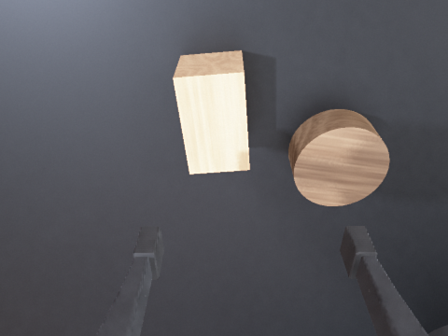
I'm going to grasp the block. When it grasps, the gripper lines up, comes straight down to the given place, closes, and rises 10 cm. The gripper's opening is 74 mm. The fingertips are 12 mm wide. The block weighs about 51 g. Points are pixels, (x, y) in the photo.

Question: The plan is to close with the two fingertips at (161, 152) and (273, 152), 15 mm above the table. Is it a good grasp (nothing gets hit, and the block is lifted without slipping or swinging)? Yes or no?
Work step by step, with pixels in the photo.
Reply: Way in: clear.
The fingers overlap it by 24 mm from their tips.
Width at the pads: 36 mm
Once gripped, the pads press on it head-on.
Weight: about 51 g
Center of mass: (215, 113), 29 mm horizontally from the middle of where it's gripped
The pads can hold that.
Answer: Yes
